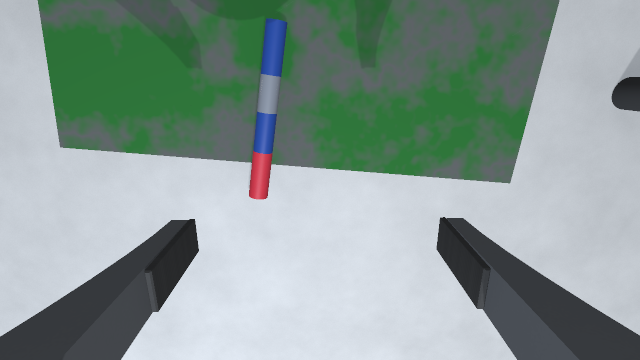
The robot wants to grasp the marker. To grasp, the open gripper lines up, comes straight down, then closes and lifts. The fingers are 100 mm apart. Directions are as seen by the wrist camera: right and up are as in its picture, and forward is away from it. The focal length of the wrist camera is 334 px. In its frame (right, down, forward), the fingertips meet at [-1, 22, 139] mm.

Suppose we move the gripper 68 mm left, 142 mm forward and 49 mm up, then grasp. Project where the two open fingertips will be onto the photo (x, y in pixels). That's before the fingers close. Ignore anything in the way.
[179, 148] and [298, 148]

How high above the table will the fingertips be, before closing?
4 mm

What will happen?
It's held firmly, and lifts cleanly.
